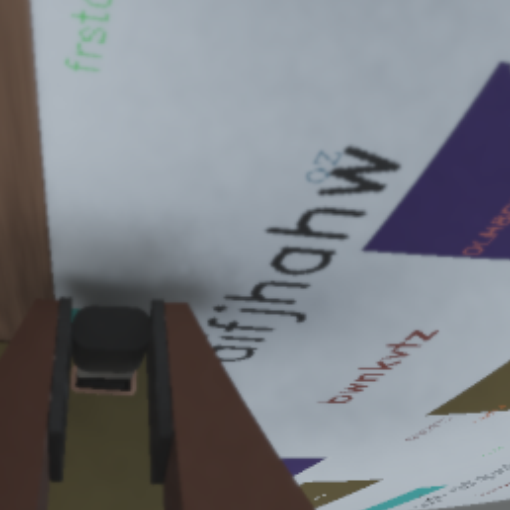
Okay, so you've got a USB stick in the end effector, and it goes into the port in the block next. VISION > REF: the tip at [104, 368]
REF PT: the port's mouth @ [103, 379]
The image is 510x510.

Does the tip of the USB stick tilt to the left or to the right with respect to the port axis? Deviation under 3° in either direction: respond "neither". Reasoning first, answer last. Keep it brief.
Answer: Tip at [104, 368]
20 mm back along its center line: [109, 342]
If it were straight, that would be at [107, 332]
The difference has a component of 2.6 px to the right
At about 5.29 px/mm, that's 2.6 / 5.29 = 0.5 mm
Its tail end leans asin(0.5 / 20) = 1° that way, so its tip points to the left
Answer: neither
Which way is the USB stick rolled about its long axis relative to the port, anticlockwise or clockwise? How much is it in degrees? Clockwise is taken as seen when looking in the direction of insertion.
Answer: Anticlockwise, 3°
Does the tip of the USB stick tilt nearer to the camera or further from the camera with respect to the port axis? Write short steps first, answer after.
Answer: Tip at [104, 368]
20 mm back along its center line: [109, 342]
If it were straight, that would be at [107, 332]
The difference has a component of 9.9 px nearer to the camera
At about 4.79 px/mm, that's 9.9 / 4.79 = 2.1 mm
Its tail end leans asin(2.1 / 20) = 6° that way, so its tip points further from the camera
Answer: Further
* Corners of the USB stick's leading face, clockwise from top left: [77, 357], [132, 359], [132, 379], [76, 377]
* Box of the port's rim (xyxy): [75, 367, 132, 391]
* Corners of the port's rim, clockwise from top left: [77, 367], [132, 371], [131, 391], [75, 387]
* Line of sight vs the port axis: 19°
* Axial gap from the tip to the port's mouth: 7.3 mm
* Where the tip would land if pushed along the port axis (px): [103, 379]
